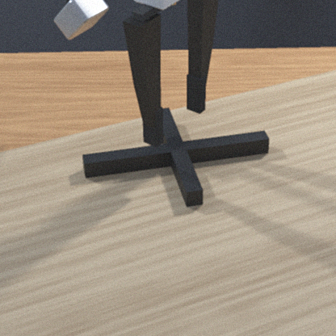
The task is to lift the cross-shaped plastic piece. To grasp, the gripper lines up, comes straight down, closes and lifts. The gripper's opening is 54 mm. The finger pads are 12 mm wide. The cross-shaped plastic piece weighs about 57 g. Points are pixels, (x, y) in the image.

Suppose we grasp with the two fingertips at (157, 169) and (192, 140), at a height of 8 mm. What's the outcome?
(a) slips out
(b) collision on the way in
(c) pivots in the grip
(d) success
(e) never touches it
d
